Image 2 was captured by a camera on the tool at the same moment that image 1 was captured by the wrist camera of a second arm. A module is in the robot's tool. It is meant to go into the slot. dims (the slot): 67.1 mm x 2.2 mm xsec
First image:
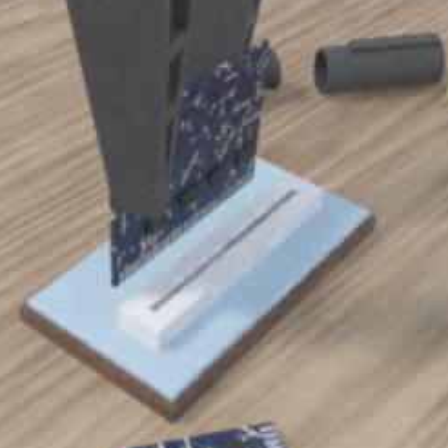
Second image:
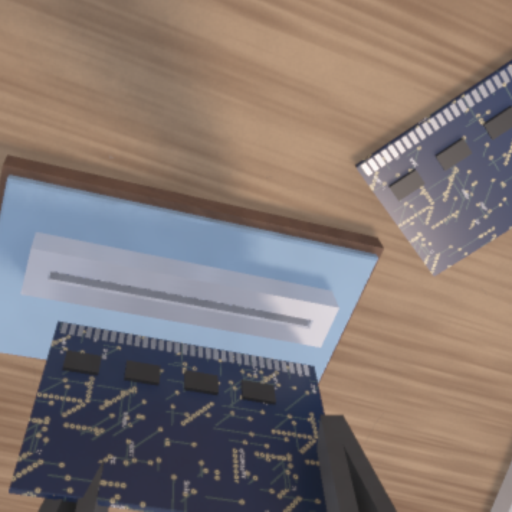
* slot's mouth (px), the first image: (228, 244)
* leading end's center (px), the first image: (187, 228)
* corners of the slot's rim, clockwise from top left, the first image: (150, 306), (291, 188), (297, 191), (156, 309)
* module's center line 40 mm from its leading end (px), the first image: (195, 99)
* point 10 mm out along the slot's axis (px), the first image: (231, 217)
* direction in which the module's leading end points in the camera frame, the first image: [-0.02, 0.74, 0.67]
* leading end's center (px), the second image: (189, 345)
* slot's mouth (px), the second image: (186, 301)
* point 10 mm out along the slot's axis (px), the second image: (188, 328)
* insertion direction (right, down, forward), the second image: [-0.11, -0.42, 0.90]
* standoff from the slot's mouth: 2.2 mm
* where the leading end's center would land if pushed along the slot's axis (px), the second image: (188, 339)
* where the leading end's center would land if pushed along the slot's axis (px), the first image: (187, 234)
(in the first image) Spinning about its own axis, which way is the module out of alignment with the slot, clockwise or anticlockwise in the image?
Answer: It's out anticlockwise.
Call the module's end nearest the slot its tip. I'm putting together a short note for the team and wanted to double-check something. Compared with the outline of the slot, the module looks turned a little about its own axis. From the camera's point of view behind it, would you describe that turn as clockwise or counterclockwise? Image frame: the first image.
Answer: Counterclockwise
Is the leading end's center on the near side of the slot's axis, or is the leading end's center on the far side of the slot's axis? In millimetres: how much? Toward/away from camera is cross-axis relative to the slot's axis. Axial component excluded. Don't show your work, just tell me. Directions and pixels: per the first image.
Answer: far side, 3.3 mm
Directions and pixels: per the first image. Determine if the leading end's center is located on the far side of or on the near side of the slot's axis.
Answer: far side
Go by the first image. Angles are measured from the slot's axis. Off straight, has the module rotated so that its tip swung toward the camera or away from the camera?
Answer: Toward the camera
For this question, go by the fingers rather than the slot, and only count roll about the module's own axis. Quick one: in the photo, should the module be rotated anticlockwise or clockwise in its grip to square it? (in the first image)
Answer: It should be rotated anticlockwise in its grip.
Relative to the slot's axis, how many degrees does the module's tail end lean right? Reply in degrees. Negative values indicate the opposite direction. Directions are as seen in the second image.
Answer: -4
